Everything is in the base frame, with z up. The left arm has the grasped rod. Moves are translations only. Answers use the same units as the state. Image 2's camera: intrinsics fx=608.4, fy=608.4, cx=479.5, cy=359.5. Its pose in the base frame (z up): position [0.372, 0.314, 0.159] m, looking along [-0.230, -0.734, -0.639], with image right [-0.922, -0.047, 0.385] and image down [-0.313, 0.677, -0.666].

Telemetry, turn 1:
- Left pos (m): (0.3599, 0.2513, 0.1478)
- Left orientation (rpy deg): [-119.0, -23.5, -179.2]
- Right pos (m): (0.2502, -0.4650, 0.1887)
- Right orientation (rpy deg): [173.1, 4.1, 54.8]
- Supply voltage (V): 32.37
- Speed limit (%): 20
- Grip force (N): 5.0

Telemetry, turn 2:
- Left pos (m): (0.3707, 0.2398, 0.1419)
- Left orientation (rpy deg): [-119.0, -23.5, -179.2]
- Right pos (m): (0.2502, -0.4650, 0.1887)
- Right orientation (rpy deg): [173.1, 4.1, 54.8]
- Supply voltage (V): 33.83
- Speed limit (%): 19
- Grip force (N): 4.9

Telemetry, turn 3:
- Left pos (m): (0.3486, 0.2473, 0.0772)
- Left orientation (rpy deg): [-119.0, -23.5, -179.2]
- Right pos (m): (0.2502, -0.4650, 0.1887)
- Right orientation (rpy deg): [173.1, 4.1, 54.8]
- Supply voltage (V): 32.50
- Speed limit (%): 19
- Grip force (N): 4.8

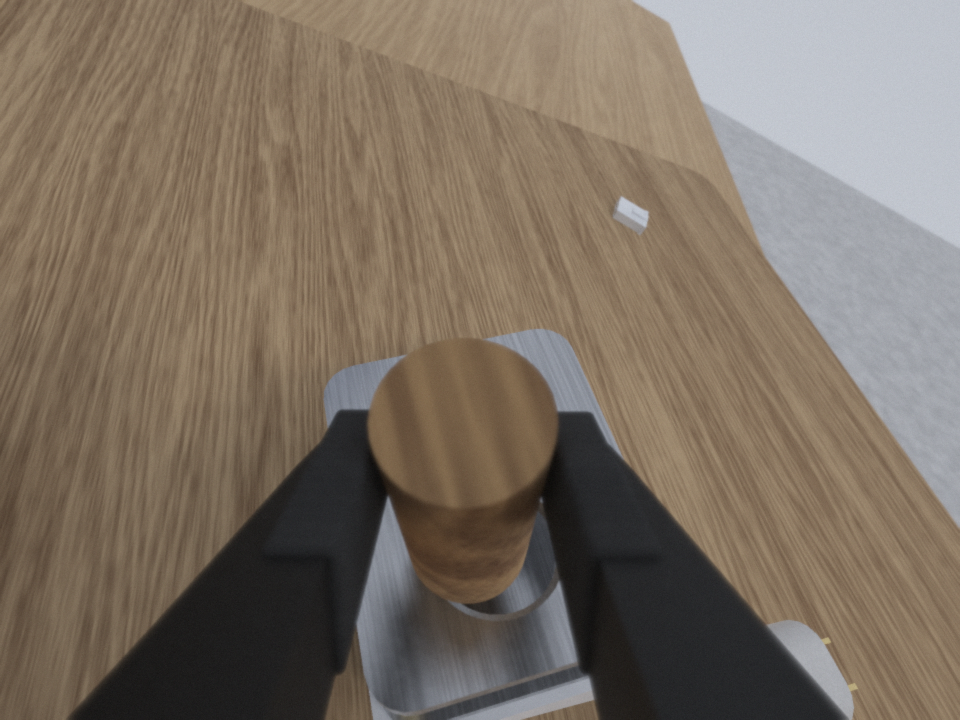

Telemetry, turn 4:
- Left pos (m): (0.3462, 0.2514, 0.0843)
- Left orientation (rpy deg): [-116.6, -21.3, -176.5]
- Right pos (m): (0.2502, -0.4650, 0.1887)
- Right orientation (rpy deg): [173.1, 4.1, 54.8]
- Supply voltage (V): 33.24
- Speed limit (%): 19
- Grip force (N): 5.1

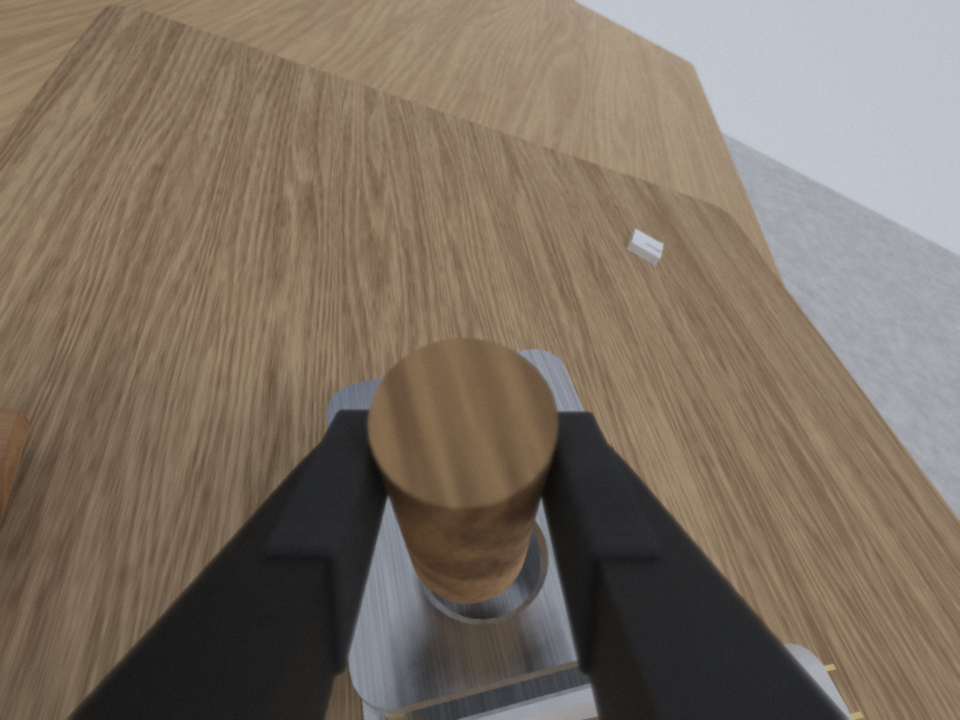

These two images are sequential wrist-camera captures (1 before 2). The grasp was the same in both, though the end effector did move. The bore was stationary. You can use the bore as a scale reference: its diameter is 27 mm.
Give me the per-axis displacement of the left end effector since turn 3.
(-0.0024, 0.0041, 0.0071)

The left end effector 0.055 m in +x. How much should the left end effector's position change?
(0.0550, 0.0000, 0.0000)

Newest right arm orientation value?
[173.1, 4.1, 54.8]
